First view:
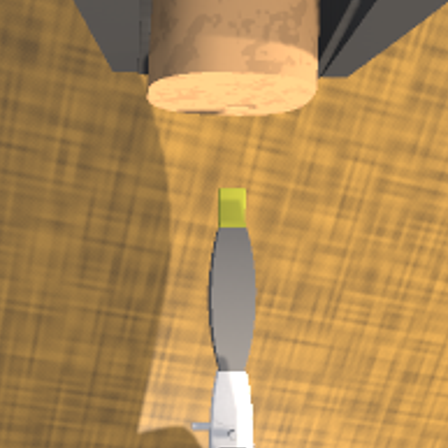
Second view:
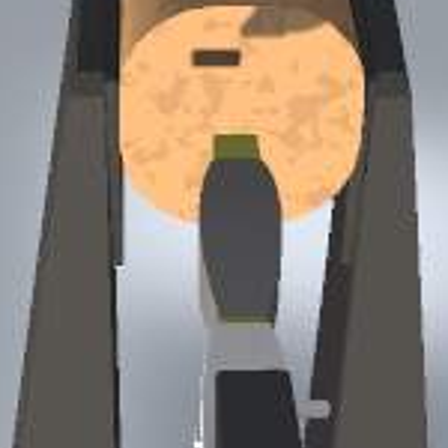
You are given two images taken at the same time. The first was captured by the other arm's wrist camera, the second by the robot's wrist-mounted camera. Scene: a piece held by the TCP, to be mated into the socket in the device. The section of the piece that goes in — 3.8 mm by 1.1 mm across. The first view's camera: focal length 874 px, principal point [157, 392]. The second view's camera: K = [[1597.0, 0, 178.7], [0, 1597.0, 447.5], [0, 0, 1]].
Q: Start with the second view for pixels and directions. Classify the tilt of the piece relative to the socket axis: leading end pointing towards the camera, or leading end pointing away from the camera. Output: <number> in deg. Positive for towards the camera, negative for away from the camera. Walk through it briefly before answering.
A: Leading end at [235, 139]
20 mm back along its center line: [240, 284]
If it were straight, that would be at [246, 285]
The difference has a component of 0.8 px towards the camera
At about 10.82 px/mm, that's 0.8 / 10.82 = 0.1 mm
Its tail end leans asin(0.1 / 20) = 0° that way
=> 0
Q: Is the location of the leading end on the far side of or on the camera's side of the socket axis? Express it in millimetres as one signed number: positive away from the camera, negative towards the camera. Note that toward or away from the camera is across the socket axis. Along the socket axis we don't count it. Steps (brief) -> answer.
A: The second view: leading end at [235, 139], socket at [216, 58]
The first view: leading end at [231, 188], socket at [241, 107]
Let g be the gap along the axis, d the offset away from the second view's camera, and s the offset to the right in the second view
s ≈ 1.1 mm
In the second view it looks 6.6 mm out along the axis: 0.49 g + 0.87 d - 0.01 s = 6.6
In the first view it looks 11.0 mm out along the axis: 0.97 g - 0.23 d - 0.01 s = 11.0
Solving: g = 11.6 mm, d = 1.1 mm
=> +1.1
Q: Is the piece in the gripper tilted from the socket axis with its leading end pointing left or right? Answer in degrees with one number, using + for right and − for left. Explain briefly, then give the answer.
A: Leading end at [235, 139]
20 mm back along its center line: [240, 284]
If it were straight, that would be at [246, 285]
The difference has a component of 5.9 px left
At about 13.52 px/mm, that's 5.9 / 13.52 = 0.4 mm
Its tail end leans asin(0.4 / 20) = 1° that way, so its leading end points right
=> +1
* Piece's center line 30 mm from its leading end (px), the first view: [231, 399]
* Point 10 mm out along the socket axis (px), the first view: [239, 179]
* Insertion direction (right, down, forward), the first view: [0.02, -1.00, -0.09]
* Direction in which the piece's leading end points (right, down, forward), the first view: [0.00, -1.00, -0.09]
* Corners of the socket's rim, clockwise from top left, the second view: [192, 50], [241, 50], [240, 67], [191, 67]
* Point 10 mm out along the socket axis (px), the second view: [220, 119]
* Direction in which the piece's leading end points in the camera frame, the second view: [0.01, -0.68, 0.73]
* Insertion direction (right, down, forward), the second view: [-0.02, -0.68, 0.73]
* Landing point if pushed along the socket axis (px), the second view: [230, 69]
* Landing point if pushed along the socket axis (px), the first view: [234, 105]
